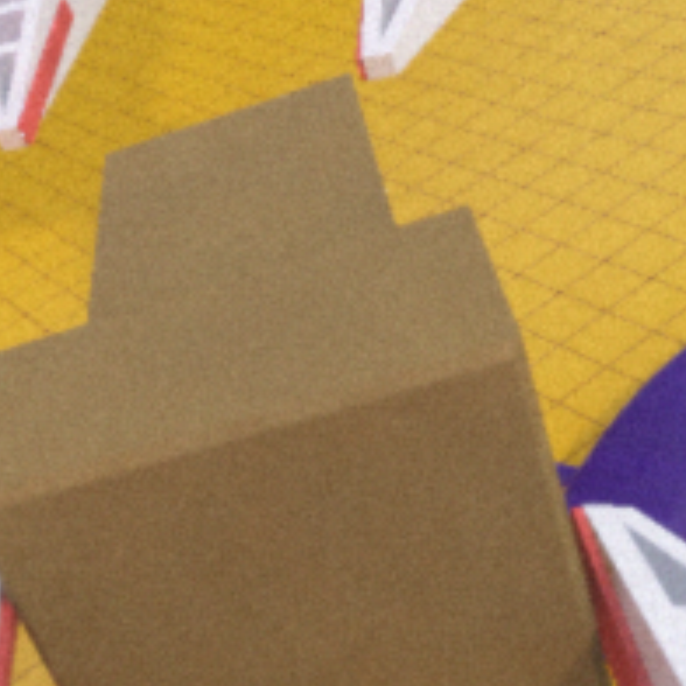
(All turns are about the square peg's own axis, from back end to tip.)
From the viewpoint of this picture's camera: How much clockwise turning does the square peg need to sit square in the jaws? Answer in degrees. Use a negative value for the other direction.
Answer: 19.7
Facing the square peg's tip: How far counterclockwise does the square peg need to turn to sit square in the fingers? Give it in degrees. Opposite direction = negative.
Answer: 19.7
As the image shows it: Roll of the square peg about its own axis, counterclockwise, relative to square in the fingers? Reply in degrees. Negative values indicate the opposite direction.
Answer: 19.7
